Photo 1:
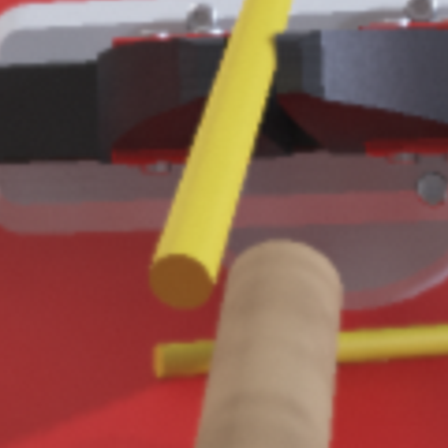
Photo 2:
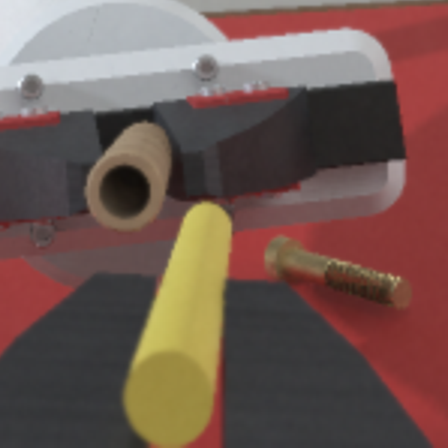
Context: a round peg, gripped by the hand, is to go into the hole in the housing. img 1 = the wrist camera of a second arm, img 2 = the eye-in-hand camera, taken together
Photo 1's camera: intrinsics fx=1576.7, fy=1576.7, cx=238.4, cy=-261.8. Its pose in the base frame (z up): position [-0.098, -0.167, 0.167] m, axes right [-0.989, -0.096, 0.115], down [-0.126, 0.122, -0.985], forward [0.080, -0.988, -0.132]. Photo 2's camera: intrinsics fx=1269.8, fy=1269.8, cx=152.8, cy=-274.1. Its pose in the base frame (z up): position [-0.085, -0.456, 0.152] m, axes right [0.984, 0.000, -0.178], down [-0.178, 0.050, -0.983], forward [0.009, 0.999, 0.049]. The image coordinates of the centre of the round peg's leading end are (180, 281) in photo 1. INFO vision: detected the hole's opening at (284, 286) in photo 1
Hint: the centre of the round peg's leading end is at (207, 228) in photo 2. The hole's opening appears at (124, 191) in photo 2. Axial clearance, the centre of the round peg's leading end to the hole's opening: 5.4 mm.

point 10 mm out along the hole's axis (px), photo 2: (120, 201)
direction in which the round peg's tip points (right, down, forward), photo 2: [0.08, 0.23, 0.97]
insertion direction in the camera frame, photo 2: [0.03, 0.24, 0.97]
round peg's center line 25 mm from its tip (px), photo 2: (198, 268)
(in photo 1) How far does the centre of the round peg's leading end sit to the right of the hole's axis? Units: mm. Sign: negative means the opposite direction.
-9
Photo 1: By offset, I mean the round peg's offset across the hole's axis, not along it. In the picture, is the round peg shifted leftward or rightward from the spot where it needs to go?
It's shifted leftward.
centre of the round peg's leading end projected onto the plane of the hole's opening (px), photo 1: (171, 320)
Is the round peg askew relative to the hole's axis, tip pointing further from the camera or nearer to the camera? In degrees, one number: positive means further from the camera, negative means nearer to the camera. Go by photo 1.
0
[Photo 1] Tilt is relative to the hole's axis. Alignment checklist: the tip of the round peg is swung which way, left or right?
left
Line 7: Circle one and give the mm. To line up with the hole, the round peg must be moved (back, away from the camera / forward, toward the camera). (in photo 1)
Forward, toward the camera, 6 mm
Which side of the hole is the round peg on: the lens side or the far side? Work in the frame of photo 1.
the far side
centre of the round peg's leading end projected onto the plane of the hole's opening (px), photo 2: (206, 222)
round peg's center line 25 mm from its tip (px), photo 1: (226, 133)
